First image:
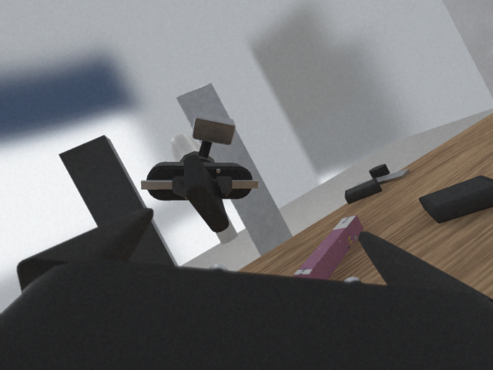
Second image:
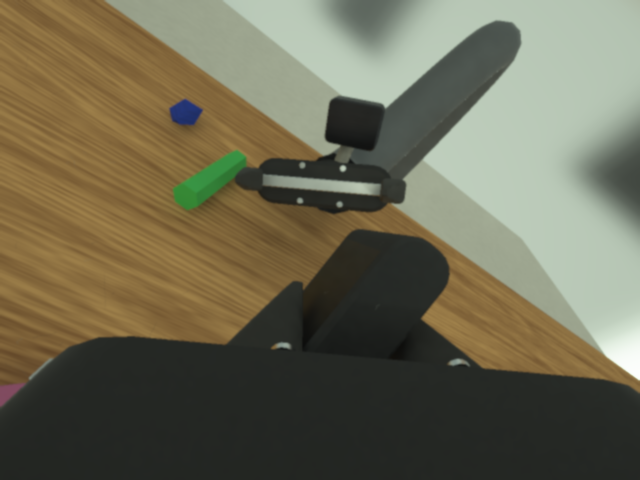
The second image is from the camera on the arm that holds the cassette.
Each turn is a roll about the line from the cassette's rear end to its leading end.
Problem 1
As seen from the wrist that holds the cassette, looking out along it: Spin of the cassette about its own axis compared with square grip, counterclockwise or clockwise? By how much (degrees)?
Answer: Clockwise, 32°
